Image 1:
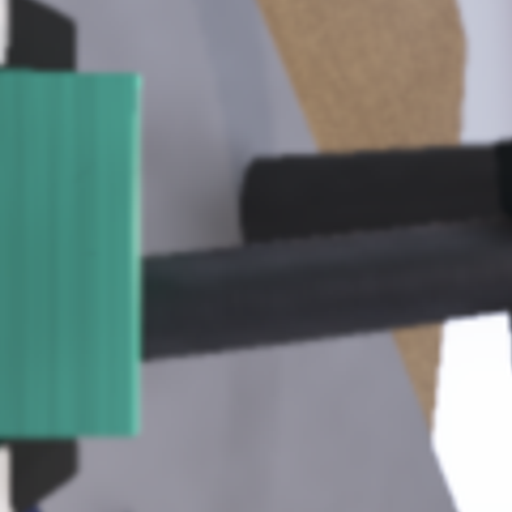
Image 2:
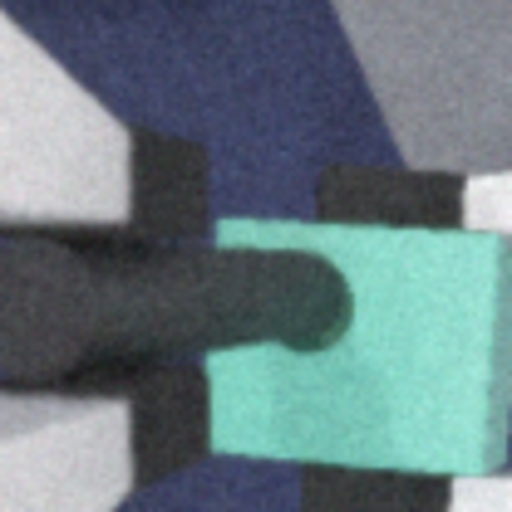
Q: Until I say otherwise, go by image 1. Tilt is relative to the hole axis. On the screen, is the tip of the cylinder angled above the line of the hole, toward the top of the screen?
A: No

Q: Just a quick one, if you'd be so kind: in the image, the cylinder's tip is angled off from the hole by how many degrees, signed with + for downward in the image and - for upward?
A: +6°

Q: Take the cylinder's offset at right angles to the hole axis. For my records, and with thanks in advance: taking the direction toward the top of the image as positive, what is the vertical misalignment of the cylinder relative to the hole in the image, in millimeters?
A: -1.6 mm

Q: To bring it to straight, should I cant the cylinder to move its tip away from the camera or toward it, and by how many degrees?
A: Tip away from the camera, 4°

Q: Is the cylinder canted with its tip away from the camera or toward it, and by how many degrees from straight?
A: Tip toward the camera, 4°
